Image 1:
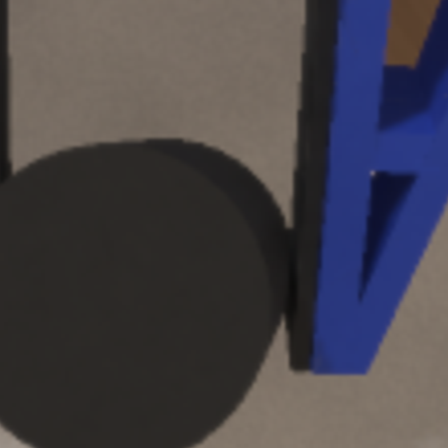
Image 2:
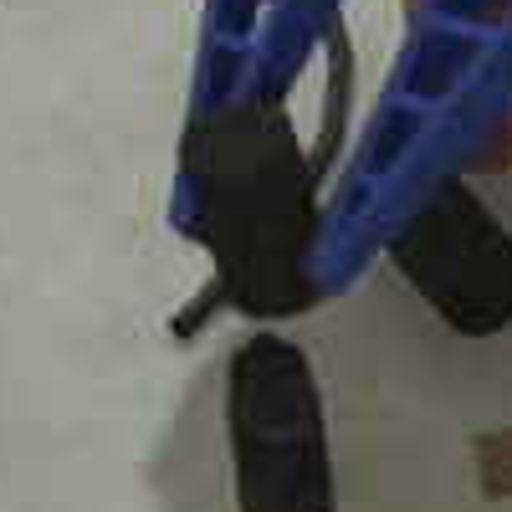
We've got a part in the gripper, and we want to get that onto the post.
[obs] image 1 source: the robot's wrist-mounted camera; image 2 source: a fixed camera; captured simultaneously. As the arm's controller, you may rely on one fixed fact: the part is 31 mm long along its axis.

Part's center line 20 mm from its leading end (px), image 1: (132,291)
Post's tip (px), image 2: (263,340)
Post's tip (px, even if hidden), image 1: (128,304)
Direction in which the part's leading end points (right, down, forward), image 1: [0.13, -0.13, 0.98]
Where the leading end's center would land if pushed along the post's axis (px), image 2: (289,333)
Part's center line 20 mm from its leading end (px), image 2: (251,189)
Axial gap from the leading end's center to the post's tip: 12 mm
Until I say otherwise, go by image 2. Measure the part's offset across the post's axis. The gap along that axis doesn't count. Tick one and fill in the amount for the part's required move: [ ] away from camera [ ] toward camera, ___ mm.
Toward camera, 1 mm
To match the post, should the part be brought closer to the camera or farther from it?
Closer
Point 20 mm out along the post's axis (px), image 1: (124,312)
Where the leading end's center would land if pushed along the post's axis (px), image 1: (165,265)
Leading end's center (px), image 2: (282,280)
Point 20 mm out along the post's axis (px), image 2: (250,250)
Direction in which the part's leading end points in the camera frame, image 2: [0.21, 0.71, 0.67]
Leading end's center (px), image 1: (167,266)
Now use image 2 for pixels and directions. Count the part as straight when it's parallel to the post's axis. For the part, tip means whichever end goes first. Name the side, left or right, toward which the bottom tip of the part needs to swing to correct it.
left
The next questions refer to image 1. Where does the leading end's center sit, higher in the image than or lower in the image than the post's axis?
Higher
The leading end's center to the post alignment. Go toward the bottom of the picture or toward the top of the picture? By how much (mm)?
Down, 3 mm
